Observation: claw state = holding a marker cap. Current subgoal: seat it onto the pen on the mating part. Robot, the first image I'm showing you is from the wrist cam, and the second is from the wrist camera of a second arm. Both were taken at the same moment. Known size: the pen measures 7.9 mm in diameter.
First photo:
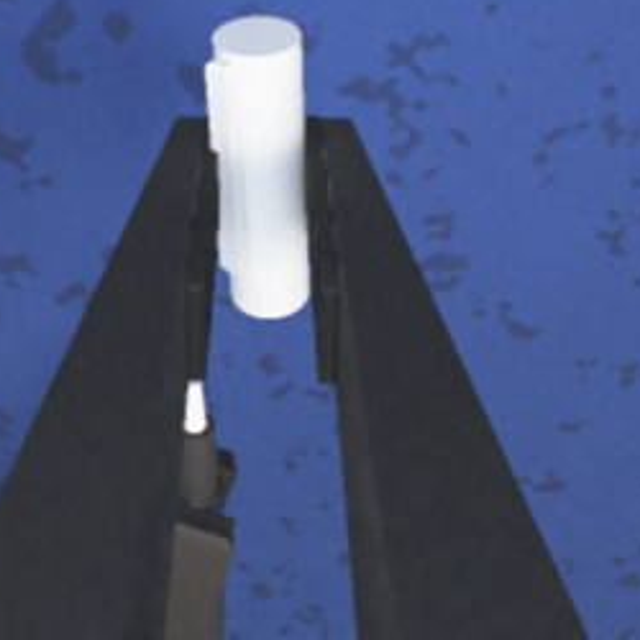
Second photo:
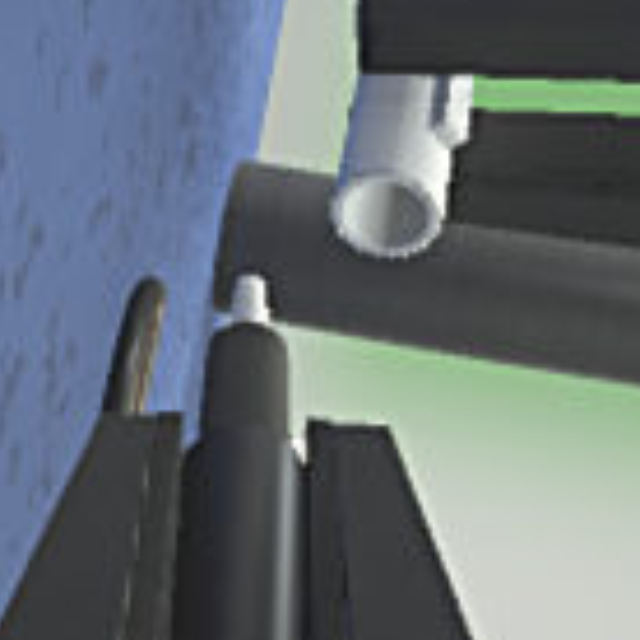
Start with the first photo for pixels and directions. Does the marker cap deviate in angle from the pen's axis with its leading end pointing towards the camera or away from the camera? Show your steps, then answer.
If it were straight, the marker cap would be seen about 57° from end-on
It's seen about 49° from end-on
Its rear end leans 57 - 49 = 8° towards the camera, so its leading end points away from the camera
So: away

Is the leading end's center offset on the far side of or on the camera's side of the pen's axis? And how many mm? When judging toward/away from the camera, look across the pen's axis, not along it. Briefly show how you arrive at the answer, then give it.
The first photo: leading end at (269, 291), pen at (193, 381)
The second photo: leading end at (385, 215), pen at (249, 285)
Let g be the gap along the axis, d the offset away from the first photo's camera, and s the offset to the right in the first photo
s ≈ 12.3 mm
In the first photo it looks 12.3 mm out along the axis: 0.79 g + 0.62 d - 0.03 s = 12.3
In the second photo it looks 14.0 mm across the axis (right is positive): -1.0 d - 0.04 s = 14.0
Solving: g = 27.4 mm, d = -14.5 mm
So: camera's side, 14.5 mm

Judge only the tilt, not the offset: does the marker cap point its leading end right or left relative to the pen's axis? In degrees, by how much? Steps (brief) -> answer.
Leading end at (269, 291)
30 mm back along its center line: (261, 121)
If it were straight, that would be at (271, 107)
The difference has a component of 11.4 px left
At about 7.19 px/mm, that's 11.4 / 7.19 = 1.6 mm
Its rear end leans asin(1.6 / 30) = 3° that way, so its leading end points right
So: right, 3°

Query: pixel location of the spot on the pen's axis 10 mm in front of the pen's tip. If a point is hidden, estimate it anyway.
(192, 332)

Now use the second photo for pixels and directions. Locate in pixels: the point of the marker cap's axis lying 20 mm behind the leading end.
(404, 101)

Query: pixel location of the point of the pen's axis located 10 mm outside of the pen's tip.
(252, 216)

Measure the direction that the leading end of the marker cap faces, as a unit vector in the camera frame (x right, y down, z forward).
[-0.20, 0.66, -0.72]

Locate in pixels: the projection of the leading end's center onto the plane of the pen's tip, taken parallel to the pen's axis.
(394, 396)

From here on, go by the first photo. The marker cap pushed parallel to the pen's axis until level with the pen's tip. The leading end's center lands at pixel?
(268, 441)

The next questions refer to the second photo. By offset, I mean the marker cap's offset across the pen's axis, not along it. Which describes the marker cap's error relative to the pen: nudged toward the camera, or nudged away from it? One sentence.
It's nudged away from the camera.

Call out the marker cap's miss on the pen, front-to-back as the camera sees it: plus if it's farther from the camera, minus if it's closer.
+13.6 mm
